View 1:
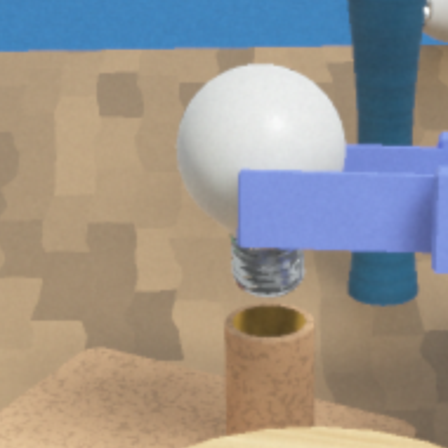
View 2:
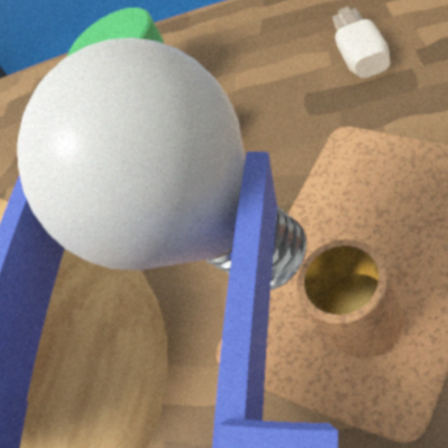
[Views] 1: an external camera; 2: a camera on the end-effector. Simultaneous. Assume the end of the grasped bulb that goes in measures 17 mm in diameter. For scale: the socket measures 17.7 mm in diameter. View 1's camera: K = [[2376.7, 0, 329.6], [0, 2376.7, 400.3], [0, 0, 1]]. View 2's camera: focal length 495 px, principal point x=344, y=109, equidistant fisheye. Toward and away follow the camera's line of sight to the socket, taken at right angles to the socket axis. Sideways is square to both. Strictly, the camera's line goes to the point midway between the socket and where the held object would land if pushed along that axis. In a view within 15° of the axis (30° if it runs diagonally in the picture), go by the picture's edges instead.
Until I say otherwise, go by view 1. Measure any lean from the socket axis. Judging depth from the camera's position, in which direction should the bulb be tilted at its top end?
Away from the camera's position
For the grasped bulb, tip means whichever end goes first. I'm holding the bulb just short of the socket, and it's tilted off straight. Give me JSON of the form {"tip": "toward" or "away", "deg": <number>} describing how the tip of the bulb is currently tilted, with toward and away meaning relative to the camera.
{"tip": "away", "deg": 20}
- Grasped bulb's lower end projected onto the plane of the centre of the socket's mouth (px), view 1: x=269, y=339
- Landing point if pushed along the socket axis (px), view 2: x=299, y=285
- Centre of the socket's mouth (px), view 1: x=269, y=321
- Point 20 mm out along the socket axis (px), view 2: x=318, y=239
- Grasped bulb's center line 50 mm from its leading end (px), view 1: x=258, y=110
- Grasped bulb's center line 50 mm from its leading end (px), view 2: x=77, y=113
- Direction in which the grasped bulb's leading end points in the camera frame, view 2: [0.53, 0.59, 0.61]
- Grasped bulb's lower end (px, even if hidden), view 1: x=268, y=274
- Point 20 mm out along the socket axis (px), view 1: x=268, y=244
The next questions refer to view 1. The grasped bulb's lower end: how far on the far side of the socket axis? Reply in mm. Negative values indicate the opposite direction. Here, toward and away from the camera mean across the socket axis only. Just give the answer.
-9.9
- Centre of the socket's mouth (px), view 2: x=340, y=279
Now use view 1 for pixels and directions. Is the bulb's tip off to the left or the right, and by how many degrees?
The right, 2°
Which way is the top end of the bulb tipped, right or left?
It's tipped left.
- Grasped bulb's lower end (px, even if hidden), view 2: x=276, y=254
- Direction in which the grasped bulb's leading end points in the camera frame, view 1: [0.03, 0.67, 0.74]
